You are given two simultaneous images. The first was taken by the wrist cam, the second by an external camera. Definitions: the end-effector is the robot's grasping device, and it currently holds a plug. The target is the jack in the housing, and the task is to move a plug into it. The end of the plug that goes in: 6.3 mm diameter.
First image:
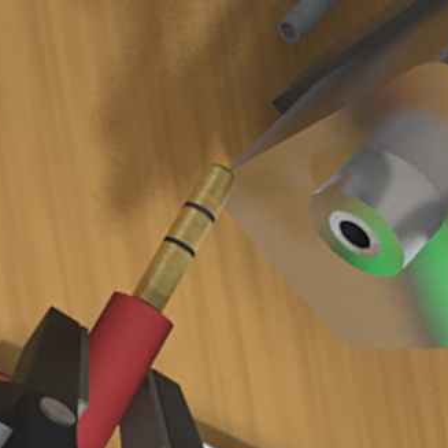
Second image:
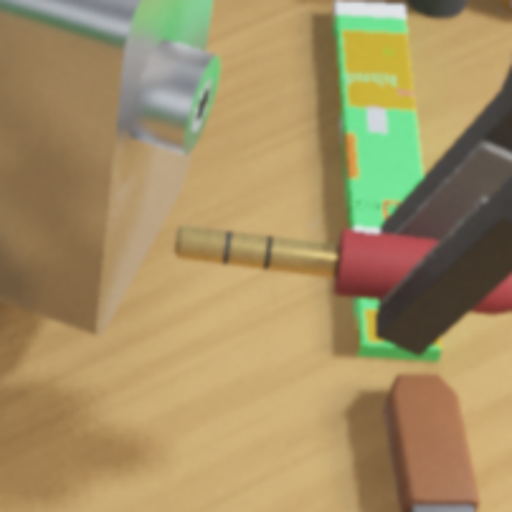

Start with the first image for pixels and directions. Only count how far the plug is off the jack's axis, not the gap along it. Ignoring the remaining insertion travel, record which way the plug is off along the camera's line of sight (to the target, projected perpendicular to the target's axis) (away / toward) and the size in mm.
Away, 8.8 mm

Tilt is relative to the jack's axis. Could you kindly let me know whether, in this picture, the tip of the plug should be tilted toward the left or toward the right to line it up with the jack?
The tip should be tilted toward the right.

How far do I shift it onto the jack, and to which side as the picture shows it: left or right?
24.5 mm to the right

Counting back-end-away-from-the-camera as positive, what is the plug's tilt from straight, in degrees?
3 degrees

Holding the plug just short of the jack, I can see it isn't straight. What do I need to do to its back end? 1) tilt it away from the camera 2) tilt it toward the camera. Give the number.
2
